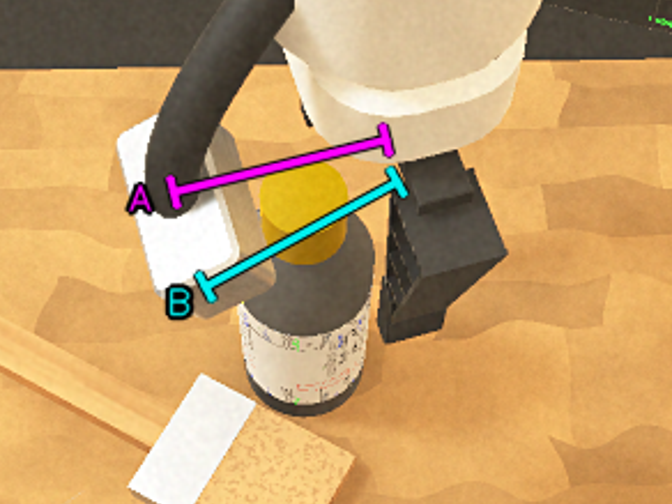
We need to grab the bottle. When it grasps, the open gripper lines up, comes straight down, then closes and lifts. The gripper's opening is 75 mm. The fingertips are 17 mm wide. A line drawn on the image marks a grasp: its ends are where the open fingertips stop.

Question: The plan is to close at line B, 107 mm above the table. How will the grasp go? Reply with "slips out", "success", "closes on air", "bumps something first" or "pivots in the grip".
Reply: success
